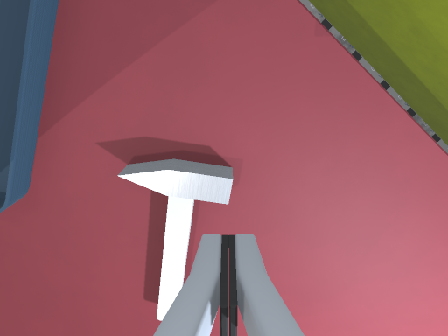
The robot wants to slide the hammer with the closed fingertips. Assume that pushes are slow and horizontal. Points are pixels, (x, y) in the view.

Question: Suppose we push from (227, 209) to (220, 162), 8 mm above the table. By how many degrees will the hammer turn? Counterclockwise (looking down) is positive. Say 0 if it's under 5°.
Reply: 37
